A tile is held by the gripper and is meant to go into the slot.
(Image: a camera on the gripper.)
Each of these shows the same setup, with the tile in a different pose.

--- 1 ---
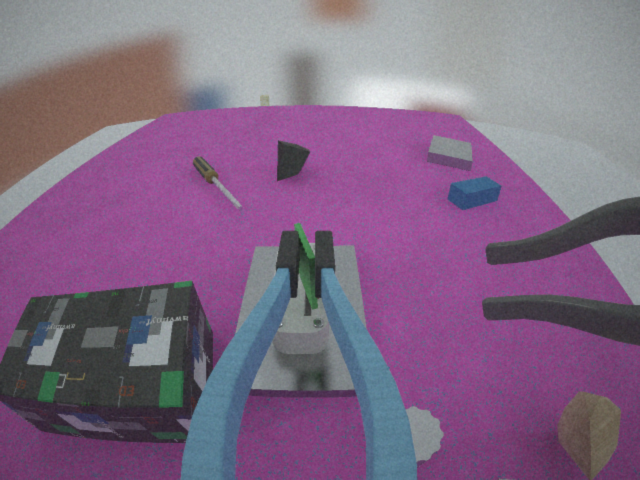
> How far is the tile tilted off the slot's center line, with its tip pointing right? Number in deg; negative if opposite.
1
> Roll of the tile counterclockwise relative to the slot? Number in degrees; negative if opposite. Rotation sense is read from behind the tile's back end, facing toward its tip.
18
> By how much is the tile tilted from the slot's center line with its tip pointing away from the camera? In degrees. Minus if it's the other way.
6
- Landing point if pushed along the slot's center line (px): (308, 297)

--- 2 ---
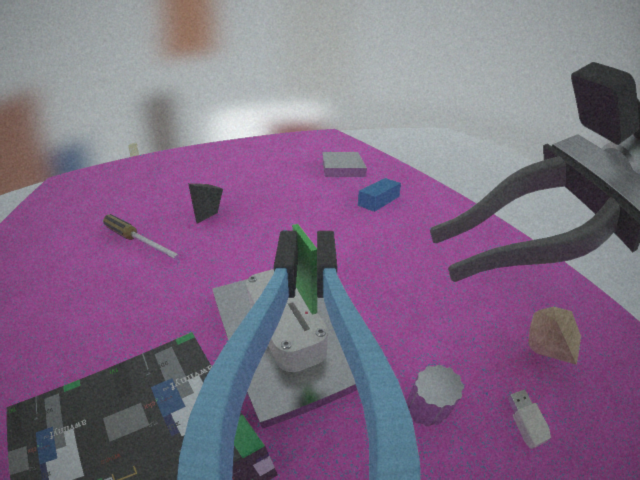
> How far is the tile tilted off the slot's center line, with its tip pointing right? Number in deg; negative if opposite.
0
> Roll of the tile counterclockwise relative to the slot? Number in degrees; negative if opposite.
-3
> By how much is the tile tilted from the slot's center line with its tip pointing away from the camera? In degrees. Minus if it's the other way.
0
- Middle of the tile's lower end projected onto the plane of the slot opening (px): (306, 327)

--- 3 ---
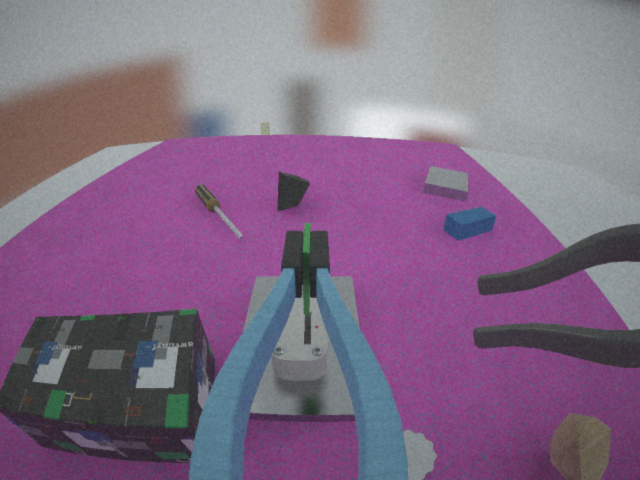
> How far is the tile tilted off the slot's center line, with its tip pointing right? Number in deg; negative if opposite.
-1
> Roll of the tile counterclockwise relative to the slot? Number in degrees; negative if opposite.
0
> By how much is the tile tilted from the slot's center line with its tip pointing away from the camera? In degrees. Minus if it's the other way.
2
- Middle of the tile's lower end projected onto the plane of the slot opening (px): (307, 327)

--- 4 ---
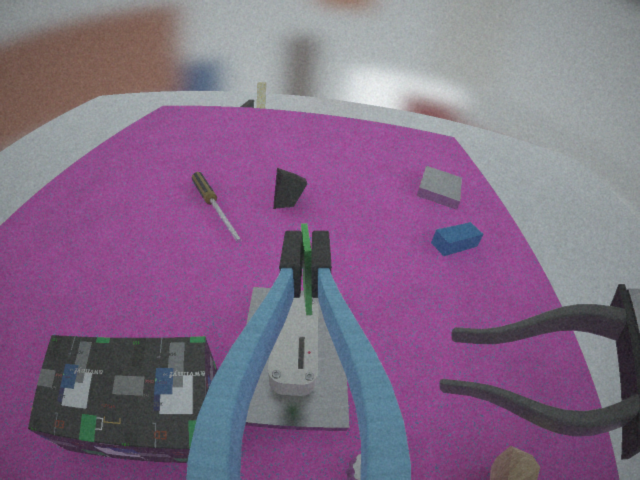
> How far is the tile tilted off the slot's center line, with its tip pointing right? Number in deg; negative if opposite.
6
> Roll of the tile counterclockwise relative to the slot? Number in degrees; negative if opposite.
6
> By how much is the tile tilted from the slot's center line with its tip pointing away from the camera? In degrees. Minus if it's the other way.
-8
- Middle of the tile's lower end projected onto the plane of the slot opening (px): (301, 352)
